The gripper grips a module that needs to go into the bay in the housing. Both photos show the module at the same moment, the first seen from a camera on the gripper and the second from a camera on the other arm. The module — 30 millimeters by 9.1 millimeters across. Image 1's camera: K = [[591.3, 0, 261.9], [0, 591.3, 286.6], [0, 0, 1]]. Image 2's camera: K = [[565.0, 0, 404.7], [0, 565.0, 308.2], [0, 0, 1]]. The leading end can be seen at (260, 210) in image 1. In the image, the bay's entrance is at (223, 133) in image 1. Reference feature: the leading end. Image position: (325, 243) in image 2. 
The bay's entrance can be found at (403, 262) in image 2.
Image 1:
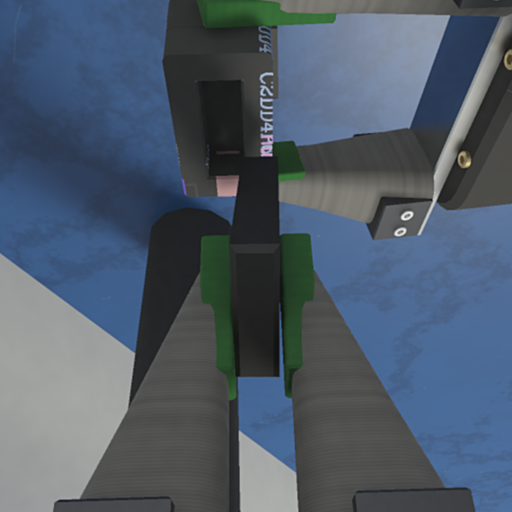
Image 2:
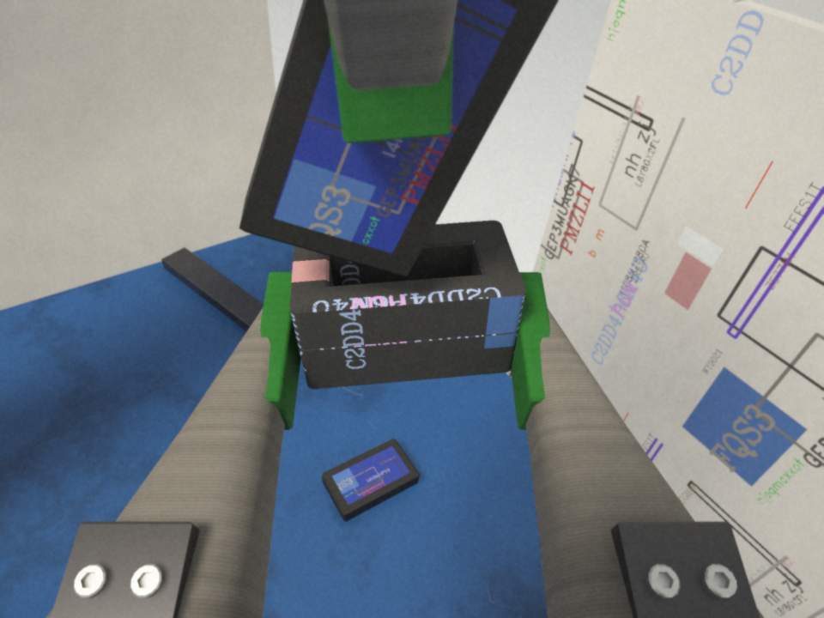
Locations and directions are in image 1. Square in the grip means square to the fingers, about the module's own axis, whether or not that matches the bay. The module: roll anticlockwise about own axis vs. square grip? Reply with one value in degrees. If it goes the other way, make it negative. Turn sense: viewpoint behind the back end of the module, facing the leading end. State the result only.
0
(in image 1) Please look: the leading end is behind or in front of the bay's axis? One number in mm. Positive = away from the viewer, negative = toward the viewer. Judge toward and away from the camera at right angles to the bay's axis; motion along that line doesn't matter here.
14.4
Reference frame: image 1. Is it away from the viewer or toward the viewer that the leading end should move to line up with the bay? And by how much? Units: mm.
toward, 14.4 mm
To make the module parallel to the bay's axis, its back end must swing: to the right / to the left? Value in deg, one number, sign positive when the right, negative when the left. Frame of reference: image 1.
3
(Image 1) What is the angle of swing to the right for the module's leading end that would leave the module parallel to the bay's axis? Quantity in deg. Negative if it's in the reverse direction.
-3
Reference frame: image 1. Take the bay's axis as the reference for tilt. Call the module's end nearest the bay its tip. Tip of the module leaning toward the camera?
No
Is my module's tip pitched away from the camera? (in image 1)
Yes.
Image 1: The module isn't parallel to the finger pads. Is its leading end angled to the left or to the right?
right
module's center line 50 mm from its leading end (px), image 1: (256, 313)
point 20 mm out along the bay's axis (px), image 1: (222, 190)
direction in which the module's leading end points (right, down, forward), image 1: [0.02, -0.50, 0.86]
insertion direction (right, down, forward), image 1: [-0.03, -0.82, 0.57]
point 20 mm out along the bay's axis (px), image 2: (401, 178)
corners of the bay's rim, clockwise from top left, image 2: (328, 252), (473, 242), (482, 272), (328, 284)
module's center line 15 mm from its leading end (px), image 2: (354, 172)
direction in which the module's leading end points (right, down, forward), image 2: [-0.40, 0.70, 0.58]
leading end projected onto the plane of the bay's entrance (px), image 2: (333, 297)
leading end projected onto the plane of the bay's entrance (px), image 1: (259, 174)
